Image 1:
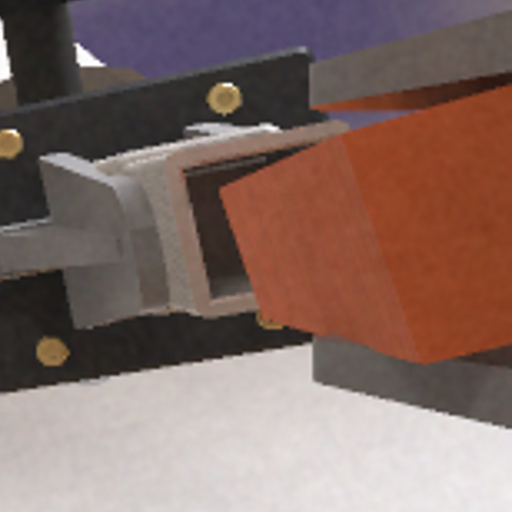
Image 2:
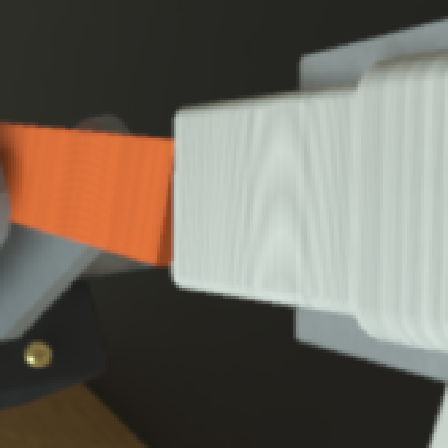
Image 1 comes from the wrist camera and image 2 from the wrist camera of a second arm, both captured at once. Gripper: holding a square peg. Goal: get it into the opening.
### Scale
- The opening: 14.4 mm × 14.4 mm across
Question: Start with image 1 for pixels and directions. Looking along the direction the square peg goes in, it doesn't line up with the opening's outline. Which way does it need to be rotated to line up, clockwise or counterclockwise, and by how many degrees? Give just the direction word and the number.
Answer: clockwise 5

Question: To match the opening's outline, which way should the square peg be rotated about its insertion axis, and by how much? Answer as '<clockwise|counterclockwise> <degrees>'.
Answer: clockwise 5

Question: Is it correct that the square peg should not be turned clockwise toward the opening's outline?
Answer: No

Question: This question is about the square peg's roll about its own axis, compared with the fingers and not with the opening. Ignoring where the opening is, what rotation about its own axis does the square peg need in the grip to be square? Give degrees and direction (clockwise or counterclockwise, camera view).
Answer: 16° clockwise

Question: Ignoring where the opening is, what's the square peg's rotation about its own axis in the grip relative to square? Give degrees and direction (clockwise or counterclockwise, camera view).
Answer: 16° counterclockwise

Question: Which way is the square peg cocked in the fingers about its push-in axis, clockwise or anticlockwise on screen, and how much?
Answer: anticlockwise, 16°

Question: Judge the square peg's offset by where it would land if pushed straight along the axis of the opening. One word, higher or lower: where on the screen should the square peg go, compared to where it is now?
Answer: higher

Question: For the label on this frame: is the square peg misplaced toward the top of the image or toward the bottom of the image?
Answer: Bottom

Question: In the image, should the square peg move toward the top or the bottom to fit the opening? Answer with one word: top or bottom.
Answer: top

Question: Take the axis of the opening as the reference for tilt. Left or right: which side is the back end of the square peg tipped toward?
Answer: Left

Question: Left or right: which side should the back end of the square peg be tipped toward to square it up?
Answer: Right

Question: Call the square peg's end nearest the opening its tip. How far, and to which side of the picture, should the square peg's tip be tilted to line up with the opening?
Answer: 6° to the left

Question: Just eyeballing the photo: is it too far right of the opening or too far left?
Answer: It's too far right.

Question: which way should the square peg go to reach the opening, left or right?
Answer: left

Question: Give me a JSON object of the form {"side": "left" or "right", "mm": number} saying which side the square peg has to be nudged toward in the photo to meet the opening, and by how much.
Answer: {"side": "left", "mm": 1.6}
